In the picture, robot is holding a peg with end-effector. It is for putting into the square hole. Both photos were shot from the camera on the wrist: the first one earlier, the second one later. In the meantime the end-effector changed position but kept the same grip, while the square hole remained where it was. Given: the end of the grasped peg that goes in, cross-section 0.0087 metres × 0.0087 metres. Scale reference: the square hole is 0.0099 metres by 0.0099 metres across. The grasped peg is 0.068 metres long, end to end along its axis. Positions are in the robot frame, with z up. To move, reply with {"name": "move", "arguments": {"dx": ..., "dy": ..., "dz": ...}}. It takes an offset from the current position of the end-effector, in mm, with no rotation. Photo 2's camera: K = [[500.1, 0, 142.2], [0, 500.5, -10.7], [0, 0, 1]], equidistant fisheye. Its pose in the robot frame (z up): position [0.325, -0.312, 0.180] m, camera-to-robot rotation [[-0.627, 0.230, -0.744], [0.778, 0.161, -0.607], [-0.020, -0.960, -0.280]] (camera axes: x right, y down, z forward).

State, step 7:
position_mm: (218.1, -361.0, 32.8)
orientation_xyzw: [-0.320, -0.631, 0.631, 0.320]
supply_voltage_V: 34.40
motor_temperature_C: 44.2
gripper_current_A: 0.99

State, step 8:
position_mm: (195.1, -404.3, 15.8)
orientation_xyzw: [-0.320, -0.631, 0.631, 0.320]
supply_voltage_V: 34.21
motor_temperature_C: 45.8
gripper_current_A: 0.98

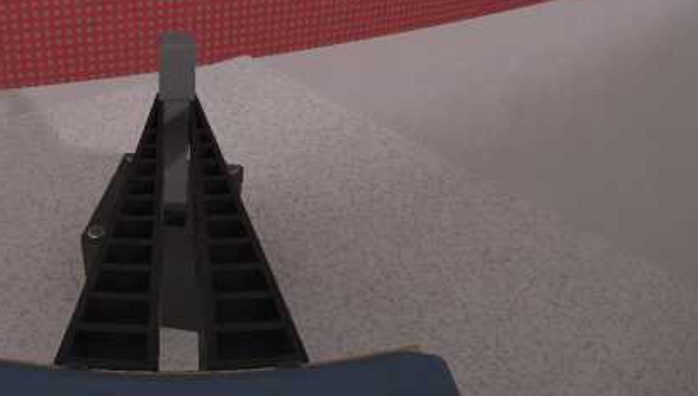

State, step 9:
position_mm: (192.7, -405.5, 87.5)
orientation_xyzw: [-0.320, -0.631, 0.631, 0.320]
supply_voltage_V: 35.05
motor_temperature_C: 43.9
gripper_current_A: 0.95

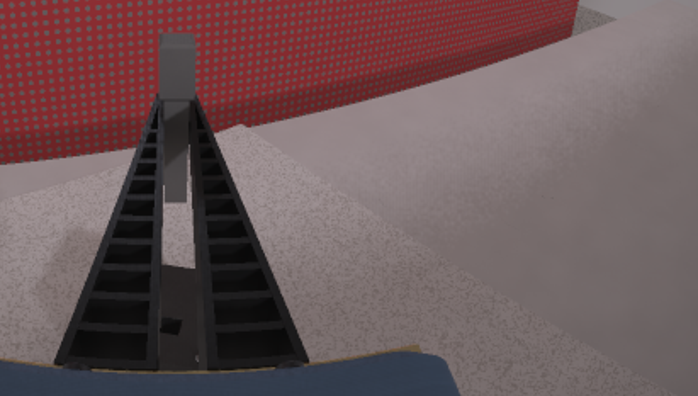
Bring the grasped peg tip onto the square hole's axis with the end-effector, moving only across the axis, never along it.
{"name": "move", "arguments": {"dx": 7.2, "dy": 4.0, "dz": 0.0}}
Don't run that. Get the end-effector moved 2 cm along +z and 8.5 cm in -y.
{"name": "move", "arguments": {"dx": 0.0, "dy": -85.0, "dz": 20.0}}
